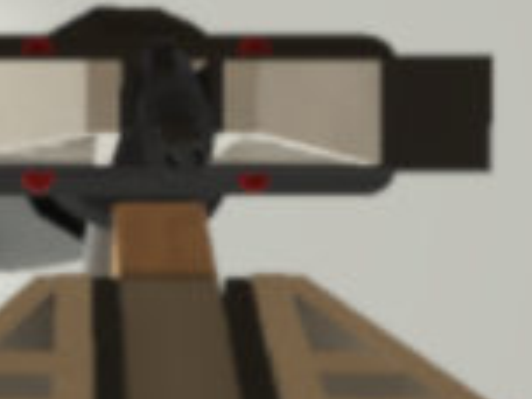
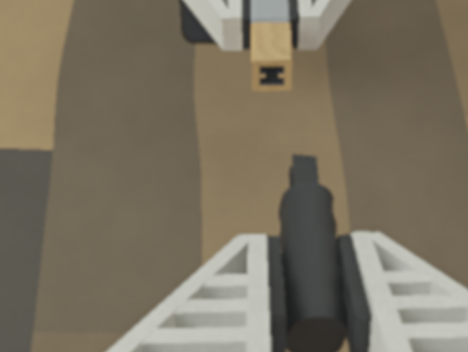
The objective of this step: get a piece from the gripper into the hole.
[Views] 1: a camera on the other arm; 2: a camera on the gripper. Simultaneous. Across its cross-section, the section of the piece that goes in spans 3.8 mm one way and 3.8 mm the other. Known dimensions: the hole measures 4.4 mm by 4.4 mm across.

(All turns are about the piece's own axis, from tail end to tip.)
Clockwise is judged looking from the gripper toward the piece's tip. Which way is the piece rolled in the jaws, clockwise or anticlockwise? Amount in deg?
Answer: Clockwise, 9.1°
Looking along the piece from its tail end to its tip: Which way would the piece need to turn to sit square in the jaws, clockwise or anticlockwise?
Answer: Anticlockwise
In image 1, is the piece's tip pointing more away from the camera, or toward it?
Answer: Toward
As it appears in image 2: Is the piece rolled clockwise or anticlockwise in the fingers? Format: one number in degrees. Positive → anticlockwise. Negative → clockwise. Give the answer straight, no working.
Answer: -9.1
